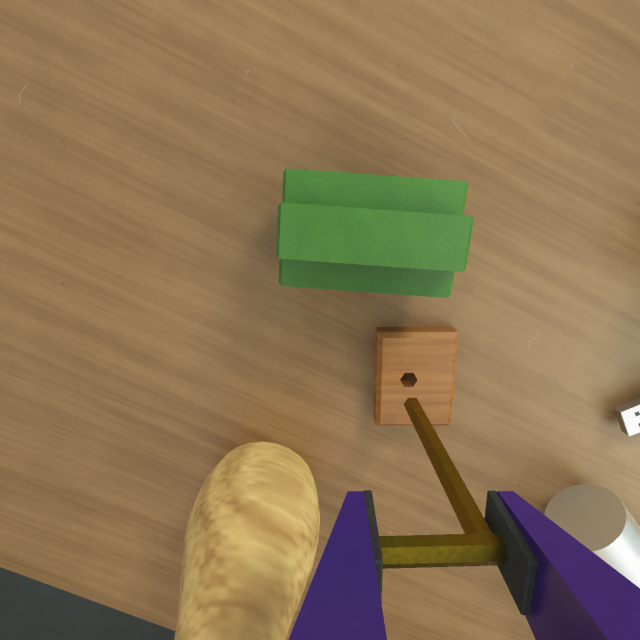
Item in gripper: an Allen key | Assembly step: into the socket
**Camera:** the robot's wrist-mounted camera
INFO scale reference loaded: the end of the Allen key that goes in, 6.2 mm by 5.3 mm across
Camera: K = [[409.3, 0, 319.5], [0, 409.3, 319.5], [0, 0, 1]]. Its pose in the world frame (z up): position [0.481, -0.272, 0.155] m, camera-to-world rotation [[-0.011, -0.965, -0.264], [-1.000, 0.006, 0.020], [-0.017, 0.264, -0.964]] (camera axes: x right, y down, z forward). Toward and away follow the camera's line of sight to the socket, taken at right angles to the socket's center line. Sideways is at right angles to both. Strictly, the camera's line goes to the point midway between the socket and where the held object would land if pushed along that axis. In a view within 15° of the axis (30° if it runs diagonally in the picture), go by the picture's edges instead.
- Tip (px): [411, 403]
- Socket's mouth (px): [408, 380]
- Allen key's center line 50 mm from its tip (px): [459, 495]
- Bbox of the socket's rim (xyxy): [400, 372, 417, 387]
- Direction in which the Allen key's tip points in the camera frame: [-0.02, -0.26, 0.96]
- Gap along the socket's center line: 8.5 mm
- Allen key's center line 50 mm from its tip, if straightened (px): [451, 495]
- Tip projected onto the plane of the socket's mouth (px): [407, 393]
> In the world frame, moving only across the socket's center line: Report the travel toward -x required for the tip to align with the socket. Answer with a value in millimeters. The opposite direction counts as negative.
-5.7
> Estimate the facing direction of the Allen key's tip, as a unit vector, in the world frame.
[0.00, 0.04, -1.00]
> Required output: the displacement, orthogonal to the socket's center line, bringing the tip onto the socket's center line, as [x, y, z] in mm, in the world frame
[5.7, -0.3, 0.0]
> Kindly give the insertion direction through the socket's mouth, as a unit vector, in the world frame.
[0.00, 0.00, -1.00]
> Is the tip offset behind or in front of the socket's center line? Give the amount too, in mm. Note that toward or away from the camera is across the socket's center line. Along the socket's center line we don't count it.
Behind, 5.1 mm
